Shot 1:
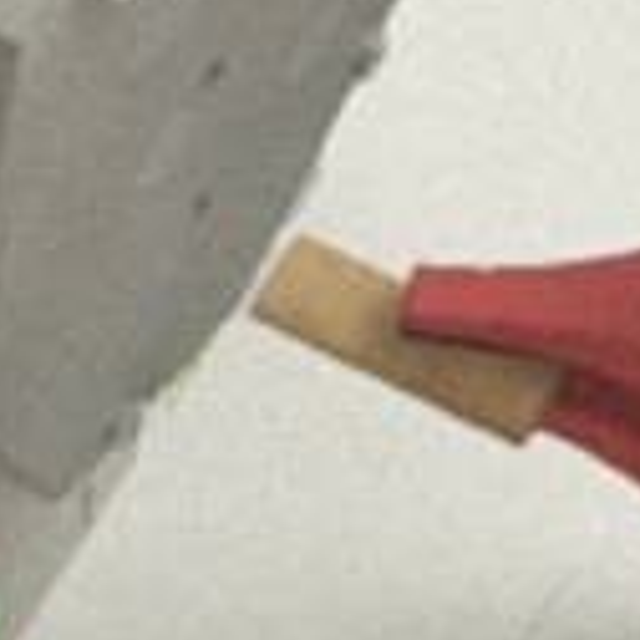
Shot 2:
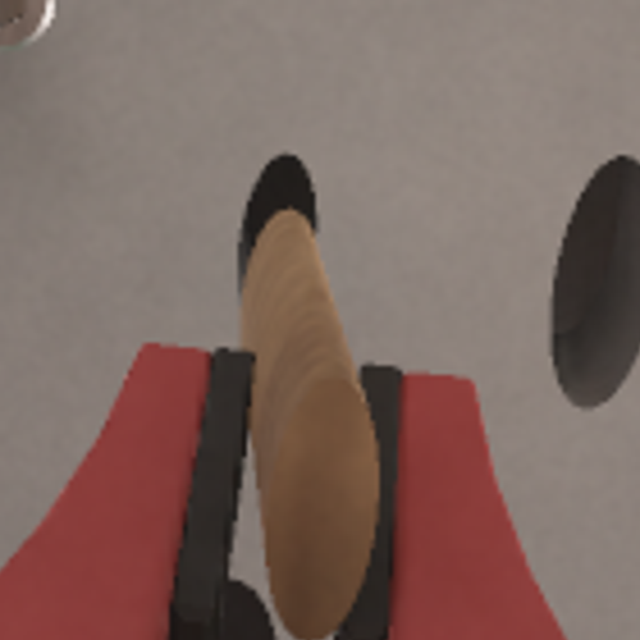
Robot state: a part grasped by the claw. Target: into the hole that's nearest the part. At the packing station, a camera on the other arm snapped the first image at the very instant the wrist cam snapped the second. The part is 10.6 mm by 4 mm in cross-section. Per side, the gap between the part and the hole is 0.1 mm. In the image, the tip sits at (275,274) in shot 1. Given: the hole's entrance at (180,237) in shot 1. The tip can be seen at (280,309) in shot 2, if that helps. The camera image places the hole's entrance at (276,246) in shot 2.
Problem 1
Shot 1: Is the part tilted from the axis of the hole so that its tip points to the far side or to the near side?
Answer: Far side
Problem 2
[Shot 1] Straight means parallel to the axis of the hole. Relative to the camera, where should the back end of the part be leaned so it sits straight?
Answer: Away from the camera
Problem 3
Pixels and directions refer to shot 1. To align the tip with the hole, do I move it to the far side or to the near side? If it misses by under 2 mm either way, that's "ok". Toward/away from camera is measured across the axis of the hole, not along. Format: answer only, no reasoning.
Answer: ok
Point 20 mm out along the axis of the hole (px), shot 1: (365,326)
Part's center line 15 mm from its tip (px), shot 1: (412,340)
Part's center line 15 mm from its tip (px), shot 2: (297,396)
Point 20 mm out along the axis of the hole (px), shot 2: (269,357)
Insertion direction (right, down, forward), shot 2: [-0.01, -0.07, 1.00]
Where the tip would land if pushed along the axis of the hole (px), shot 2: (283,258)
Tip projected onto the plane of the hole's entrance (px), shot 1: (183,230)
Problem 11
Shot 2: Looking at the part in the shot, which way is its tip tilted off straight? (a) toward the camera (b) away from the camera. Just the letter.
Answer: b
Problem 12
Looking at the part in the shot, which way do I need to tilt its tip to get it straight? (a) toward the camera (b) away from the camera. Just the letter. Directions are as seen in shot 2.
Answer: a
